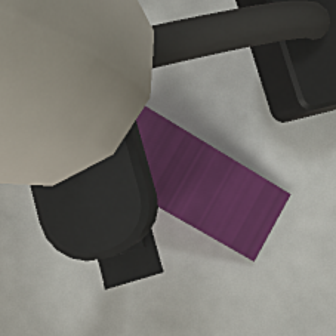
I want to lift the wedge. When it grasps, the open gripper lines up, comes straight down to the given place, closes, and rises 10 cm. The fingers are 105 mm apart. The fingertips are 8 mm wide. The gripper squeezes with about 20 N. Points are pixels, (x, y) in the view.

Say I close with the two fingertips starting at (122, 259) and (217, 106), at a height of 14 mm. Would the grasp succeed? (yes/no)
yes
